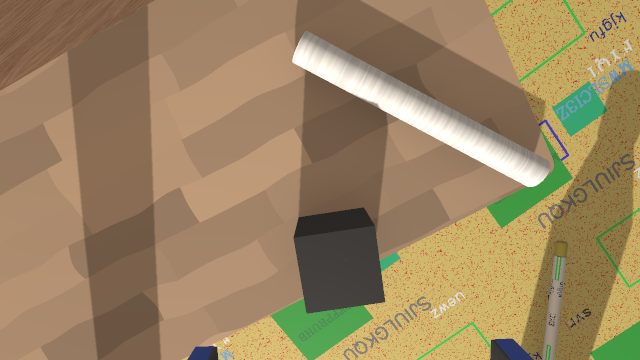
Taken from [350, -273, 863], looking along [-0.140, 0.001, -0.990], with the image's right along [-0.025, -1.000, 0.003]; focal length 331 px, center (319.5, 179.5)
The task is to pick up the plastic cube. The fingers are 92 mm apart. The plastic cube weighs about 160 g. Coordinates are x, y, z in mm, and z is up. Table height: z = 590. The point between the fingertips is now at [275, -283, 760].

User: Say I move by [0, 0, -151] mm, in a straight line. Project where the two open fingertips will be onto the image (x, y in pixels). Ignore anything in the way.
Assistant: [276, 230] and [392, 227]

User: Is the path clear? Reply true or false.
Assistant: true
